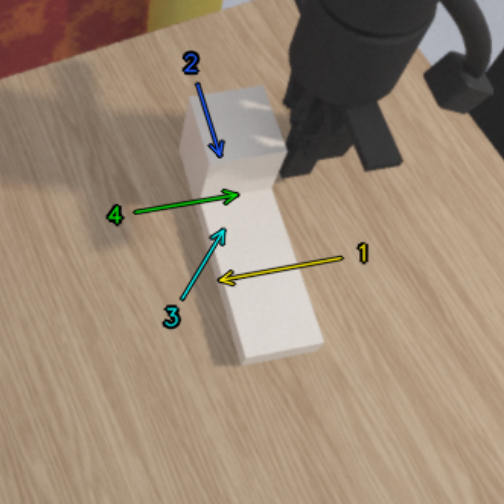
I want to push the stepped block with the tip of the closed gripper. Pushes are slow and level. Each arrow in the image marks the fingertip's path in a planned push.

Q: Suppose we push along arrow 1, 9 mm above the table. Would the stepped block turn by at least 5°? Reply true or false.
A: true
